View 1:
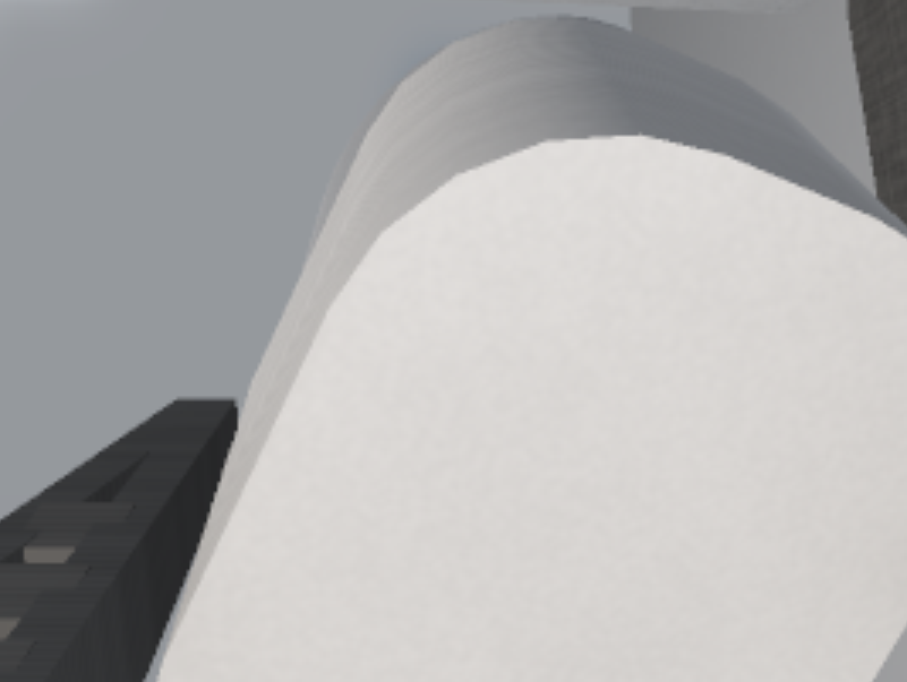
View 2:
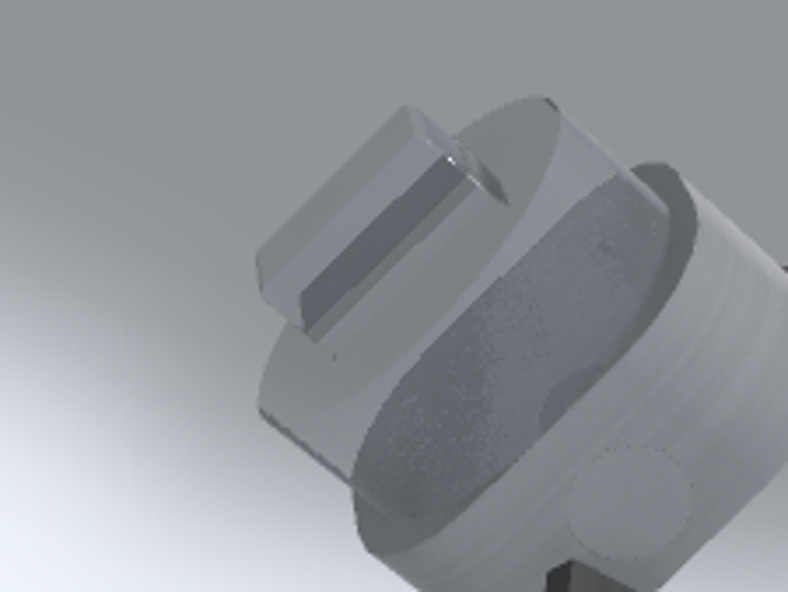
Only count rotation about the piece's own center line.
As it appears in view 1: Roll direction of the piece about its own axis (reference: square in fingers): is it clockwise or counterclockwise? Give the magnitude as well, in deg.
clockwise, 26°

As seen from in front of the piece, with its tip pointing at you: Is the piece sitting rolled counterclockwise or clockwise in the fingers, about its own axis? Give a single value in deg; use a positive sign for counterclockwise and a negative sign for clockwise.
+26

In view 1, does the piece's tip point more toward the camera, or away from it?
away

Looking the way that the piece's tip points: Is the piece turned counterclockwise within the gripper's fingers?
no

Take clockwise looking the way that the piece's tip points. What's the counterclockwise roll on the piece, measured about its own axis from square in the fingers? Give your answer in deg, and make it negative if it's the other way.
-26
